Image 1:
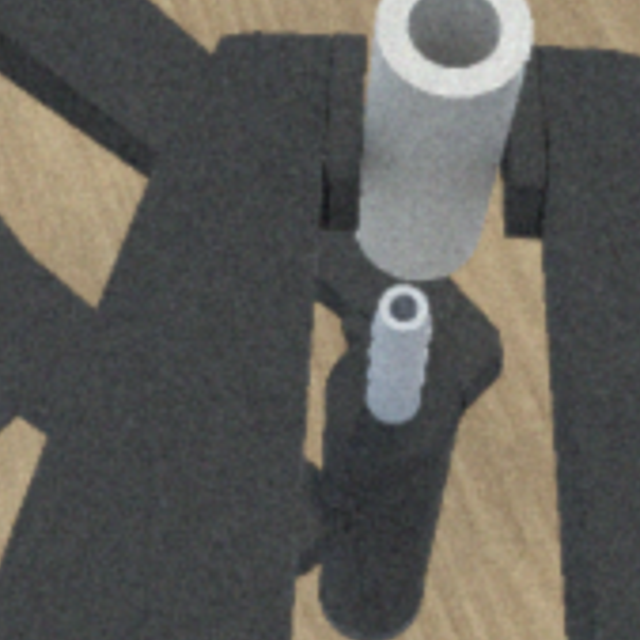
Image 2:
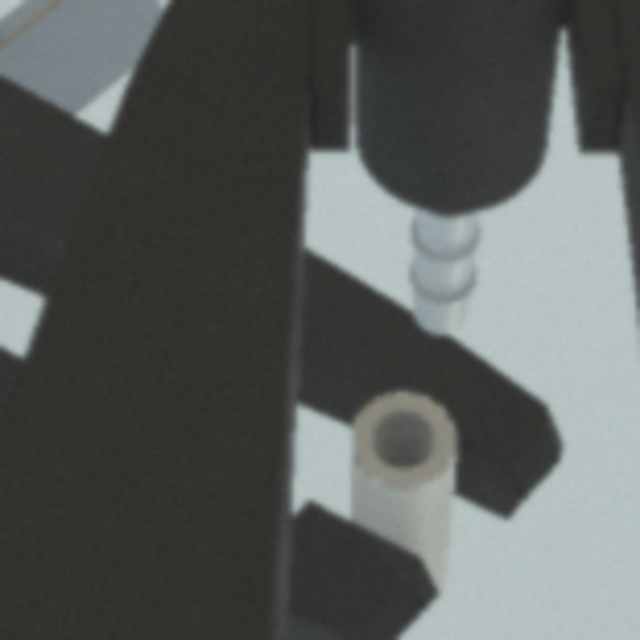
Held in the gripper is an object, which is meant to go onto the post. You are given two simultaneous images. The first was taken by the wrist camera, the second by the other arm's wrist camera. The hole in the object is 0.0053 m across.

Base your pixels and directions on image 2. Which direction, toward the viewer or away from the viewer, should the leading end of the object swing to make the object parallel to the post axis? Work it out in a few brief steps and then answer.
Leading end at (403,439)
20 mm back along its center line: (400,538)
If it were straight, that would be at (399,544)
The difference has a component of 6.1 px away from the viewer
At about 10.36 px/mm, that's 6.1 / 10.36 = 0.6 mm
Its back end leans asin(0.6 / 20) = 2° that way, so its leading end points toward the viewer
=> away

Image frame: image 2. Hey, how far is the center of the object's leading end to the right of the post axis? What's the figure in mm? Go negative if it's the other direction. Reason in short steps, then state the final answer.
Leading end at (403,439), post at (441,311)
Gap along the axis ≈ 23.7 mm
Pushed straight on, it lands at (409,286)
Its miss has a component of 33.2 px to the left
Scale that way ≈ 13.61 px/mm
Offset = 33.2 / 13.61 = 2.4 mm
=> -2.4

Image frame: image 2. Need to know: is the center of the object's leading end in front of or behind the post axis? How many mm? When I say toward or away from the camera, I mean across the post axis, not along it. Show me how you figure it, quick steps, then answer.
Image 2: leading end at (403,439), post at (441,311)
Image 1: leading end at (417,222), post at (403,308)
Let g be the gap along the axis, d the offset away from image 2's camera, and s the offset to the right in image 2
s ≈ -2.4 mm
In image 2 it looks 10.6 mm out along the axis: 0.52 g - 0.86 d - 0.01 s = 10.6
In image 1 it looks 0.3 mm across the axis (right is positive): 0.83 d + 0.56 s = 0.3
Solving: g = 23.6 mm, d = 2.0 mm
=> 2.0 mm behind

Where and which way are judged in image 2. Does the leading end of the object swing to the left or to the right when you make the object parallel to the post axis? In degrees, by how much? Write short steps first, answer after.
Leading end at (403,439)
20 mm back along its center line: (400,538)
If it were straight, that would be at (399,544)
The difference has a component of 0.8 px to the right
At about 11.12 px/mm, that's 0.8 / 11.12 = 0.1 mm
Its back end leans asin(0.1 / 20) = 0° that way
=> 0 deg

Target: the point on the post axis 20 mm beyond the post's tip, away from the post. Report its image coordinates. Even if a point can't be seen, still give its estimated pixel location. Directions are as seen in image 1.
(416,203)

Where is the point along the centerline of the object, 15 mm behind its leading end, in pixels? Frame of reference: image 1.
(435,127)

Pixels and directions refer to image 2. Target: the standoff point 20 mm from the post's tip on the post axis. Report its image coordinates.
(433,440)

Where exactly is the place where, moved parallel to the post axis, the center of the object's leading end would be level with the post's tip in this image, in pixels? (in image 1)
(402,344)
